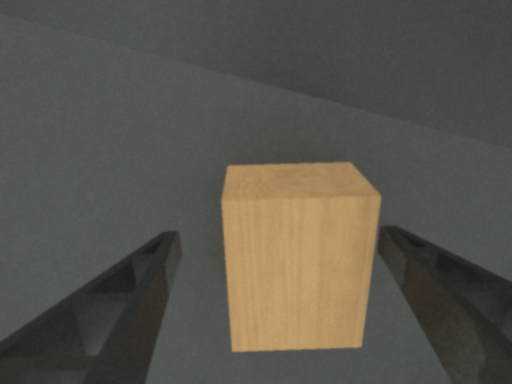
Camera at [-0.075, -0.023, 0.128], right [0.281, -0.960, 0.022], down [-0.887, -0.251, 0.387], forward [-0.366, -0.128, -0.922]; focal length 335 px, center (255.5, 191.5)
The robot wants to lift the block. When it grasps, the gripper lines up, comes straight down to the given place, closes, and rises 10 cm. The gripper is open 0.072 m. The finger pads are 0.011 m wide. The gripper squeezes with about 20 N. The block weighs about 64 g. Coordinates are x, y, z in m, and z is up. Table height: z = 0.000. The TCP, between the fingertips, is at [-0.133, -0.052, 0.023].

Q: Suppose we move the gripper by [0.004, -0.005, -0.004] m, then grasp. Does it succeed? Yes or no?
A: Yes

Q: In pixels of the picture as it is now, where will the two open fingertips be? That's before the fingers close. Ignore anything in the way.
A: [199, 232] and [391, 227]

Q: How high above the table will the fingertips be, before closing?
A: 0.019 m

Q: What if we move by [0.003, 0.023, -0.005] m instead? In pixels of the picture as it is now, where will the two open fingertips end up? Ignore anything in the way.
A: [121, 215] and [318, 210]

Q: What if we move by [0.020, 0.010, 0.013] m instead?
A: [154, 202] and [391, 197]

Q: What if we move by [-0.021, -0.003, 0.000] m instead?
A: [176, 290] and [362, 285]
